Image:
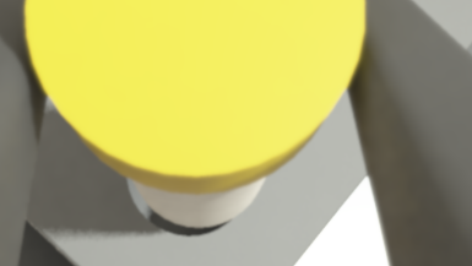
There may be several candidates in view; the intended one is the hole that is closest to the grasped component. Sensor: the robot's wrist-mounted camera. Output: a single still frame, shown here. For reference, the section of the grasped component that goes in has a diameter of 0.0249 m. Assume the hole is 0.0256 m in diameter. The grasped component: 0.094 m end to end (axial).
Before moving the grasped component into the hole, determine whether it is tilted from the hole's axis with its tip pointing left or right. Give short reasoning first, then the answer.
Tip at (198, 158)
50 mm back along its center line: (197, 104)
If it were straight, that would be at (258, 104)
The difference has a component of 60.2 px left
At about 7.36 px/mm, that's 60.2 / 7.36 = 8.2 mm
Its rear end leans asin(8.2 / 50) = 9° that way, so its tip points right
Answer: right

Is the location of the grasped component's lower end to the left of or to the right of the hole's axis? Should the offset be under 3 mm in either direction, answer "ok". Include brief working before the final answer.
Tip at (198, 158), hole at (189, 171)
Gap along the axis ≈ 18.4 mm
Pushed straight in, it lands at (183, 171)
Its miss has a component of 5.4 px left
Scale that way ≈ 4.87 px/mm
Offset = 5.4 / 4.87 = 1.1 mm
Answer: ok

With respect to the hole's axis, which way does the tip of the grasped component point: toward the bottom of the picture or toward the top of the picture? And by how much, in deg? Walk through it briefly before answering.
Tip at (198, 158)
50 mm back along its center line: (197, 104)
If it were straight, that would be at (258, 104)
The difference has a component of 0.3 px toward the bottom of the picture
At about 7.38 px/mm, that's 0.3 / 7.38 = 0.0 mm
Its rear end leans asin(0.0 / 50) = 0° that way
Answer: 0 degrees
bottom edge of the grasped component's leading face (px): (198, 220)
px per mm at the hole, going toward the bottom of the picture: 5.0
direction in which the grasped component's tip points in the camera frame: [0.02, 0.31, 0.95]
